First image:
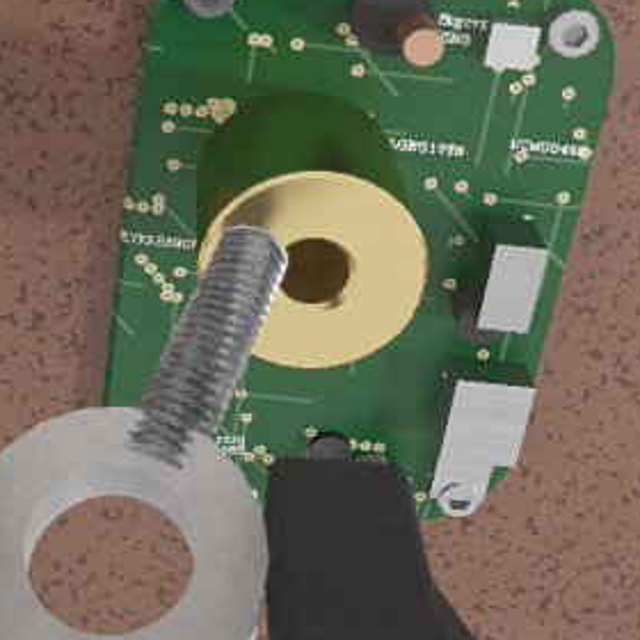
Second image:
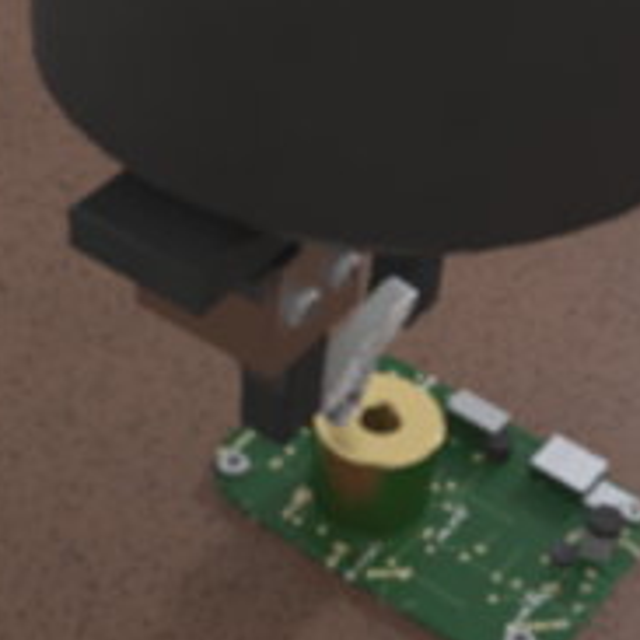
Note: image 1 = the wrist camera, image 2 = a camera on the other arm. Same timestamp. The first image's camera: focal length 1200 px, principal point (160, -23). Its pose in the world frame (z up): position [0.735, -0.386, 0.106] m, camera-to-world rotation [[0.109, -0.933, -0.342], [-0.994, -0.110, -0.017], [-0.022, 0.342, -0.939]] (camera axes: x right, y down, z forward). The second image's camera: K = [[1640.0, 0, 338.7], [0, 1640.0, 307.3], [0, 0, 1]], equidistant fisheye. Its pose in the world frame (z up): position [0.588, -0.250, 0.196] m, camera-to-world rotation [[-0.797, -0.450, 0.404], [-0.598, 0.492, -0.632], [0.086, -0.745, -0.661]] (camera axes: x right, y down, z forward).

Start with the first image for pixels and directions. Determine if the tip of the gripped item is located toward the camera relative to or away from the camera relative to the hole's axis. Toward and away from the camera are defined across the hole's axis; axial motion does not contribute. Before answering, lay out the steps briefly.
The first image: tip at (255, 248), hole at (312, 275)
The second image: tip at (337, 408), hole at (379, 417)
Let g be the gap along the axis, d the offset away from the first image's camera, and s the offset to the right in the first image
s ≈ -4.5 mm
In the first image it looks -2.8 mm out along the axis: 0.56 g + 0.82 d + 0.03 s = -2.8
In the second image it looks 0.3 mm out along the axis: 0.71 g - 0.18 d + 0.68 s = 0.3
Solving: g = 3.3 mm, d = -5.5 mm
Answer: toward
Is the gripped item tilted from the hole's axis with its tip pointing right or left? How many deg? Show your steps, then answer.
Tip at (255, 248)
30 mm back along its center line: (98, 587)
If it were straight, that would be at (282, 533)
The difference has a component of 198.4 px left
At about 16.33 px/mm, that's 198.4 / 16.33 = 12.1 mm
Its tail end leans asin(12.1 / 30) = 24° that way, so its tip points right
Answer: right, 24°
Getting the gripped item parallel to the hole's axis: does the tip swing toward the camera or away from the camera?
away
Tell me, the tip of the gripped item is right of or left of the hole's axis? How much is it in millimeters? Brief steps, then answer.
Tip at (255, 248), hole at (312, 275)
Gap along the axis ≈ 3.4 mm
Pushed straight in, it lands at (253, 226)
Its miss has a component of 52.8 px left
Scale that way ≈ 11.77 px/mm
Offset = 52.8 / 11.77 = 4.5 mm
Answer: left, 4.5 mm
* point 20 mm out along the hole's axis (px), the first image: (340, 440)
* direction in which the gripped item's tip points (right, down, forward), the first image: [0.39, -0.55, 0.74]
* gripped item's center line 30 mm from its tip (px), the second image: (362, 340)
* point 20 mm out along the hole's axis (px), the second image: (394, 320)
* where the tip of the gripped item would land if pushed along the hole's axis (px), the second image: (335, 424)
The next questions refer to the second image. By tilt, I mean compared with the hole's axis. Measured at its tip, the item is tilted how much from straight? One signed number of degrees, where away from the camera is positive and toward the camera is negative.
+27°
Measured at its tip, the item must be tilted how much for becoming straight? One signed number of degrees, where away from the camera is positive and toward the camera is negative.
-27°
